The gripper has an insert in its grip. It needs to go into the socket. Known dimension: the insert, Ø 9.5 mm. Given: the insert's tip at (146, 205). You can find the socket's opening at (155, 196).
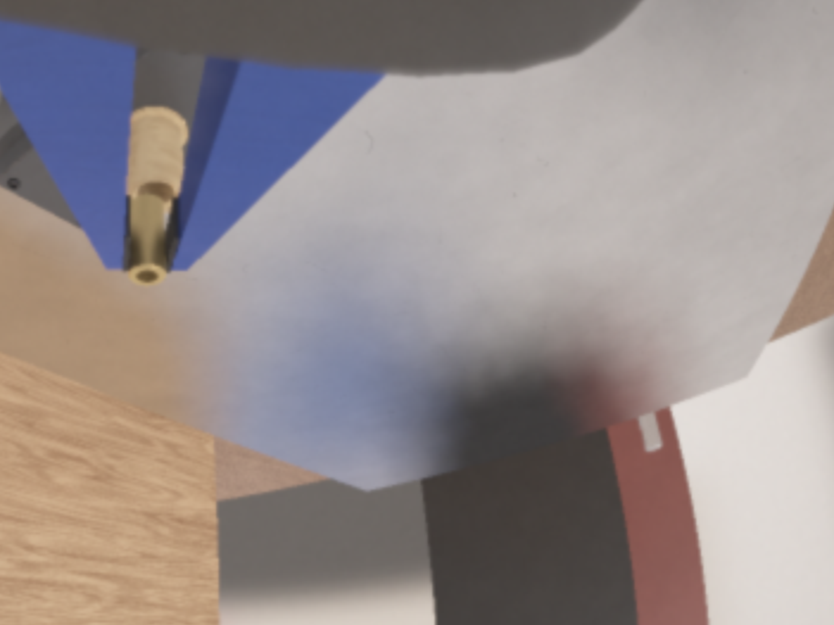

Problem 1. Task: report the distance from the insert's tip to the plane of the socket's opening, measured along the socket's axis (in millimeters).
7.5 mm

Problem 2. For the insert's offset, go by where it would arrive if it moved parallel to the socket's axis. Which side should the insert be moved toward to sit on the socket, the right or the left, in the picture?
right

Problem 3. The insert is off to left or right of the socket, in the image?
Left

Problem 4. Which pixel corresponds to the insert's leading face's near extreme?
(146, 194)

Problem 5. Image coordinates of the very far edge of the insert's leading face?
(146, 216)

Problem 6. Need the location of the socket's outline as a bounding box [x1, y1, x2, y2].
[137, 184, 174, 208]

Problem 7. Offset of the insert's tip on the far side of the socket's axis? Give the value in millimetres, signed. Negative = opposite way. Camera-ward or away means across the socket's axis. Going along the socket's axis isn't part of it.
-5.2

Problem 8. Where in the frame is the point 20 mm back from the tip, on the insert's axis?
(147, 266)
